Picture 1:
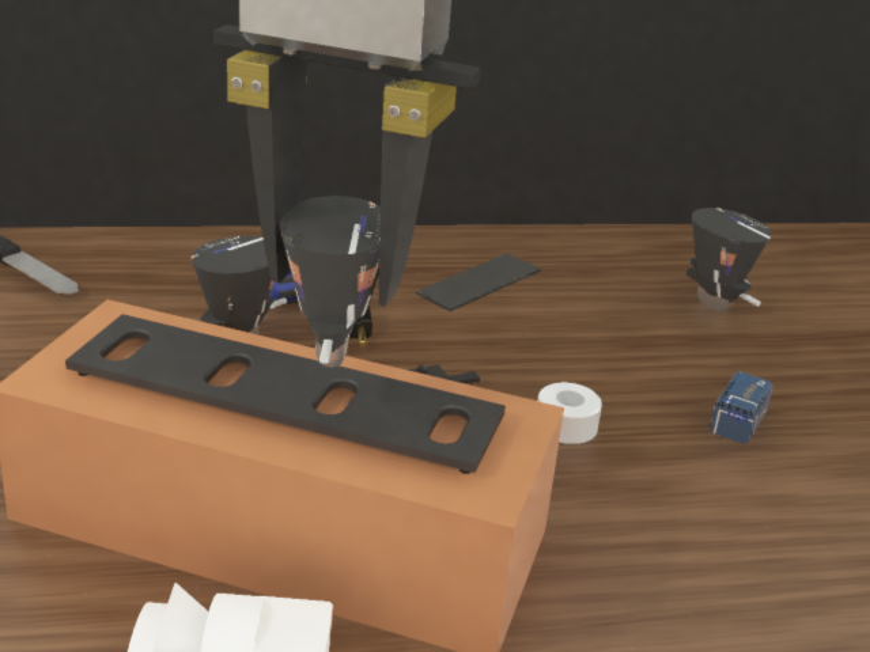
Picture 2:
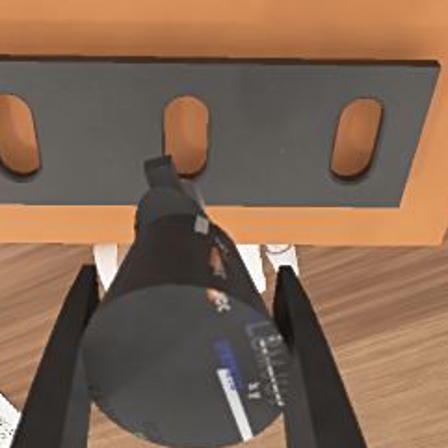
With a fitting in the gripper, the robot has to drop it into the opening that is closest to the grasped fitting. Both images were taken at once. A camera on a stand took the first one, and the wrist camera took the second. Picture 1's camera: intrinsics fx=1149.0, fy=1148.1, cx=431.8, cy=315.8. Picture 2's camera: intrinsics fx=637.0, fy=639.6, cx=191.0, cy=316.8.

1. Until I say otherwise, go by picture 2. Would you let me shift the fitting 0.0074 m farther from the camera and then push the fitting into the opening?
No. That move goes the wrong way. Turn the fitting 16° clockwise, as seen from its rear end. Shift the fitting 0.0074 m closer to the camera. Then slide it straight in.
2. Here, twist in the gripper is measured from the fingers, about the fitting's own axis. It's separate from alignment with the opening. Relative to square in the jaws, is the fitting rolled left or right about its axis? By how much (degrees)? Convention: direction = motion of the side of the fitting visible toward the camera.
left, 16°
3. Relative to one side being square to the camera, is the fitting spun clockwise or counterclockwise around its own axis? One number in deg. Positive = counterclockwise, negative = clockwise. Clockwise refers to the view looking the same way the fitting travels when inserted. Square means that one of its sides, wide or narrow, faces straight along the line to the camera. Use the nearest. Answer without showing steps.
+15
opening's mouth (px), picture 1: (336, 395)
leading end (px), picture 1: (332, 353)
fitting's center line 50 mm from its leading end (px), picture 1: (336, 250)
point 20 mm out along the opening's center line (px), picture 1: (337, 357)
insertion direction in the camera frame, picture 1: [-0.08, 0.87, 0.48]
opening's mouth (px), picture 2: (186, 142)
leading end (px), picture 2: (186, 212)
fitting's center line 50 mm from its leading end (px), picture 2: (187, 339)
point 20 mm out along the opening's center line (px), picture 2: (186, 178)
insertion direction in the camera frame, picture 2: [-0.01, -0.71, 0.70]
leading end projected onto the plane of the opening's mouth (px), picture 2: (186, 162)
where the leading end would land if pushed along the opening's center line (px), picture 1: (330, 404)
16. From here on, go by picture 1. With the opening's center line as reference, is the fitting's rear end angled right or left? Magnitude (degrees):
0°
